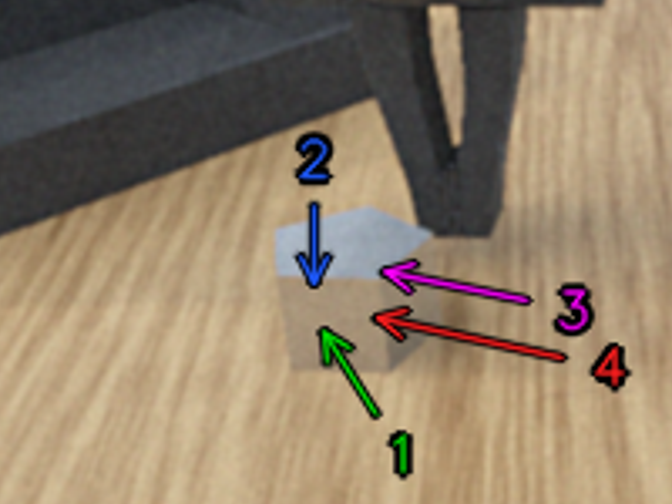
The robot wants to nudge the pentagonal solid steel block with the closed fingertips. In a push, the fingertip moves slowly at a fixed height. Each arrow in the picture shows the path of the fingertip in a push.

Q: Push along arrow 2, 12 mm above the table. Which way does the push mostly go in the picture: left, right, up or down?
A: down

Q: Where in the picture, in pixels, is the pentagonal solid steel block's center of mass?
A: [352, 291]

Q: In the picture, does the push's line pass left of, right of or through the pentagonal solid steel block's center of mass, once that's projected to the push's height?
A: Left of it

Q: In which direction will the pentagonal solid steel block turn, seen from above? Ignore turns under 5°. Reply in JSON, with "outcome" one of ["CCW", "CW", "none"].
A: {"outcome": "CCW"}
